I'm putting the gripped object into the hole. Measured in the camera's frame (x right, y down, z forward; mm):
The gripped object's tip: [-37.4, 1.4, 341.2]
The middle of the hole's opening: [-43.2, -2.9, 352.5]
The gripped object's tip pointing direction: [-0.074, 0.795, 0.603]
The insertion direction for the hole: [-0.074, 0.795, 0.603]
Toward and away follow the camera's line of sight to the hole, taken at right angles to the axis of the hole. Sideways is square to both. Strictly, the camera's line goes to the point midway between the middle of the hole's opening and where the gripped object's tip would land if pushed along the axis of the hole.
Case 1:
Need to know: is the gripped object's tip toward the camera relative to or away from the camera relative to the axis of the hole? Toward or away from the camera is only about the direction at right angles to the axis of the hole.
Toward

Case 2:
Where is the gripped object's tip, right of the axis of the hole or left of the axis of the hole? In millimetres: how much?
Right, 4 mm

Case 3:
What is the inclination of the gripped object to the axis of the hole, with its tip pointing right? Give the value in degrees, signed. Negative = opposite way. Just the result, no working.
0
